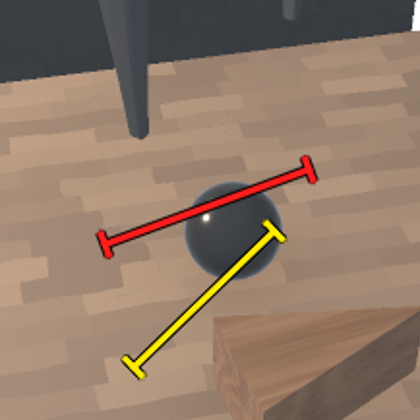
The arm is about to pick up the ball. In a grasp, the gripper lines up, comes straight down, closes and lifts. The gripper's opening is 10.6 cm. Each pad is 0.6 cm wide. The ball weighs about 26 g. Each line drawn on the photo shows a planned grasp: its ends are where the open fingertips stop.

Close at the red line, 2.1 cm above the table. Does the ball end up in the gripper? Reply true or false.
false
